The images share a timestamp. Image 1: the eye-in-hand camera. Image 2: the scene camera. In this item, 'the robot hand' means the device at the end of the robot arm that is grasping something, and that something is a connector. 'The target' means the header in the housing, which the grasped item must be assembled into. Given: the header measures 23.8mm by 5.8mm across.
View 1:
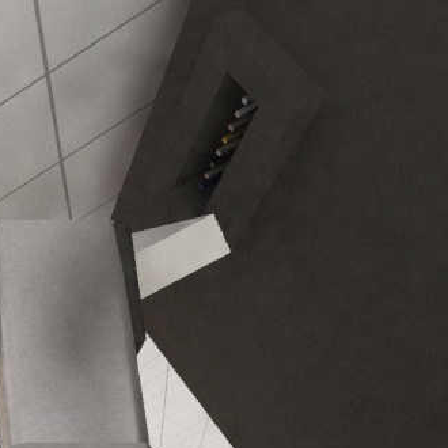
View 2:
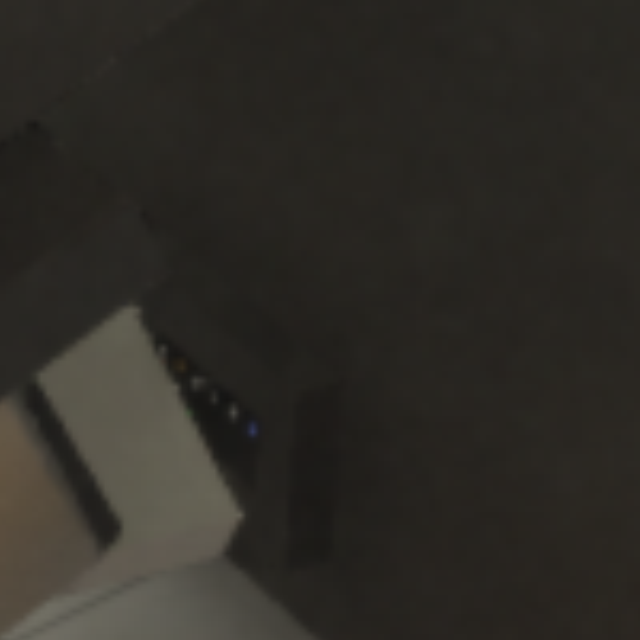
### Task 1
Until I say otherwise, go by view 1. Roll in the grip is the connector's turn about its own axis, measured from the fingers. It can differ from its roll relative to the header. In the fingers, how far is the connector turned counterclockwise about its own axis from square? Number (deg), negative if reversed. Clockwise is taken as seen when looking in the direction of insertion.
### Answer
-28
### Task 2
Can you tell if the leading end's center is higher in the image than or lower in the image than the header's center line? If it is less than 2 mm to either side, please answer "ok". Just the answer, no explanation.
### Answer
Lower
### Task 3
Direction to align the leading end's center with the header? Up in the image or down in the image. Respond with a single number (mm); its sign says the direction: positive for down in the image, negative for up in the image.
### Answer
-8.0
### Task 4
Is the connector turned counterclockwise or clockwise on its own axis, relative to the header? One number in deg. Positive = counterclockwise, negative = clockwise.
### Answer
-28
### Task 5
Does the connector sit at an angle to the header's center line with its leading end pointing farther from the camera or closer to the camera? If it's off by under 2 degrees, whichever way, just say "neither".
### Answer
neither
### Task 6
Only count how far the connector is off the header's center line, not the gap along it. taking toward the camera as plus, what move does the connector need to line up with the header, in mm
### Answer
+6.9 mm
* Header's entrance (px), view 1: (211, 151)
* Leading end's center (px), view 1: (173, 242)
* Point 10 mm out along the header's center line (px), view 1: (145, 184)
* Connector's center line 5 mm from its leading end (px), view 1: (141, 258)
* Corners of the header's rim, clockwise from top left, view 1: (226, 70), (259, 105), (198, 220), (172, 189)
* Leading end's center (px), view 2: (162, 397)
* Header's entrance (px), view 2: (169, 378)
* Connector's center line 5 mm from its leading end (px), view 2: (98, 412)
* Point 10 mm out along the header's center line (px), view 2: (45, 408)
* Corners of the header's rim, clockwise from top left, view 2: (87, 269), (260, 419), (255, 491), (84, 340)
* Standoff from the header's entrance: 6.4 mm
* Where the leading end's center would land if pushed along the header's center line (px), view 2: (242, 377)
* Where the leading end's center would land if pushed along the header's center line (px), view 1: (213, 221)
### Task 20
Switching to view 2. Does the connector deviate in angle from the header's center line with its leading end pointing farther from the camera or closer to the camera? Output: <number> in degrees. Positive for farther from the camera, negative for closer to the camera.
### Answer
0
